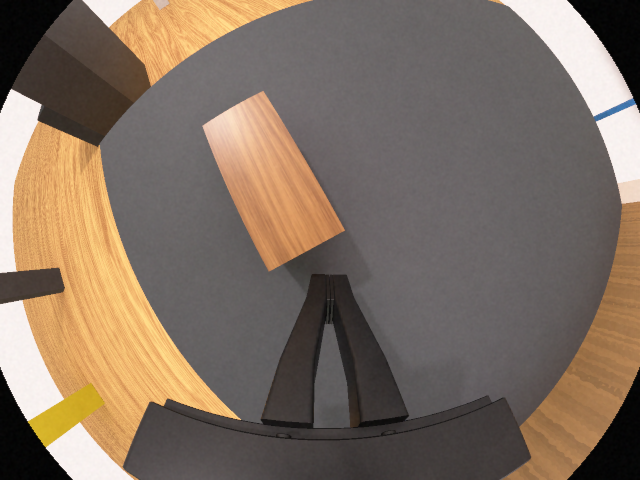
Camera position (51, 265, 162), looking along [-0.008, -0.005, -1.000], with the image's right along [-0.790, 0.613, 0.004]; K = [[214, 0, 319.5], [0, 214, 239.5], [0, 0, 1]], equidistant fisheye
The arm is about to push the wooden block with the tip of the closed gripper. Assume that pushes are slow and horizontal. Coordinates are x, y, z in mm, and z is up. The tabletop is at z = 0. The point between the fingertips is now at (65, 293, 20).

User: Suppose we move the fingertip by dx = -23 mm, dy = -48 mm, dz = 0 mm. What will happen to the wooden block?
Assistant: It slides, and turns counterclockwise by about 10° (seen from above).
